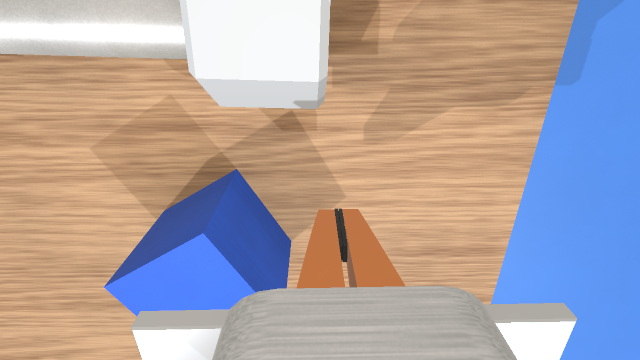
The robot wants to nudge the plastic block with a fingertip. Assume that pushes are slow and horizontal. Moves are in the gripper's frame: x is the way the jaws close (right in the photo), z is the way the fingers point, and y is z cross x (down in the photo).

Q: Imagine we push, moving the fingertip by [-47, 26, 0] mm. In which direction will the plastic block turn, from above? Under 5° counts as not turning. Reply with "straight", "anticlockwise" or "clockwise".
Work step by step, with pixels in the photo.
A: The push goes from [338, 216] to [234, 266].
In the photo, it goes mostly left.
The center of mass is at [215, 259]. Projected to the push's height, it's at [208, 278].
The push's line passes through the center of mass.
Pushing left, through the center of mass, slides it with almost no turn.
Answer: straight

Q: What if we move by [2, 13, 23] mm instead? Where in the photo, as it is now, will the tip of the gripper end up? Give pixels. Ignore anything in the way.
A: [339, 215]

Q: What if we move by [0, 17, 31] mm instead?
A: [333, 214]

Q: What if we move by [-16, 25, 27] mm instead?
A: [304, 230]

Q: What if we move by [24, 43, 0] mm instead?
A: [387, 292]

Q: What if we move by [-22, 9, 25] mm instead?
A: [289, 206]
